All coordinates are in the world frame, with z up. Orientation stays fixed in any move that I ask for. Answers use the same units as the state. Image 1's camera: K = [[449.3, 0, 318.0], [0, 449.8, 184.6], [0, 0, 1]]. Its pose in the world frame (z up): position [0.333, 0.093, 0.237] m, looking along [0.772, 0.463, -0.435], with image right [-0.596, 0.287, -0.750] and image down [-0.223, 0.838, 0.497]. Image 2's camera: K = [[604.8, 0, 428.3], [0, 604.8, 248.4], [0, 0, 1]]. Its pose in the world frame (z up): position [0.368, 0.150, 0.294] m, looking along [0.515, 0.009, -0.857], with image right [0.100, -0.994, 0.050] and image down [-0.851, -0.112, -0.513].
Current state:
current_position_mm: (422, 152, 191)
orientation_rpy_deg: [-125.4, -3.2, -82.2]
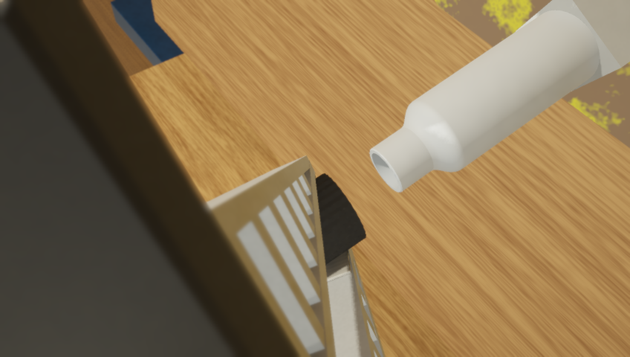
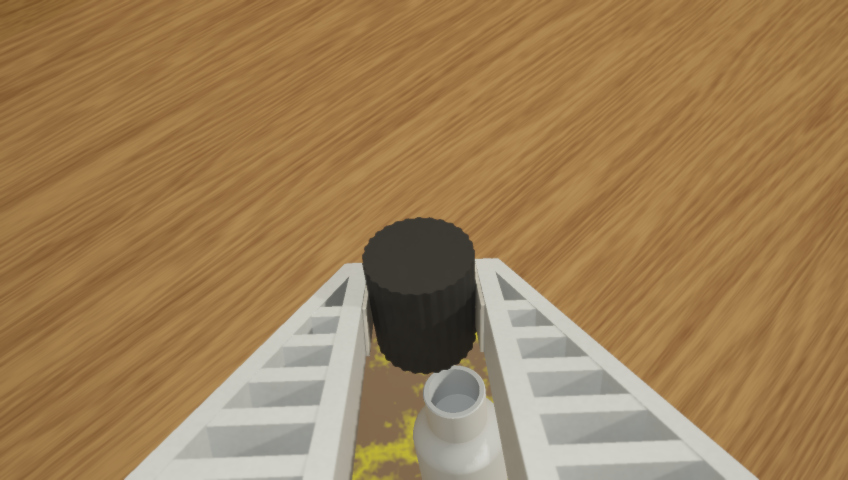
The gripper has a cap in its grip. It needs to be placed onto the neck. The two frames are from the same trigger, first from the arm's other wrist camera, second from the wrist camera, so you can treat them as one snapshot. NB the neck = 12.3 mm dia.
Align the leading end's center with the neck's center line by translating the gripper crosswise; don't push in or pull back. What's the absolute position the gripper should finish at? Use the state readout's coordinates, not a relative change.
(418, 147, 193)
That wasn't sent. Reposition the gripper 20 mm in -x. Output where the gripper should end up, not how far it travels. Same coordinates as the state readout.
(402, 152, 191)
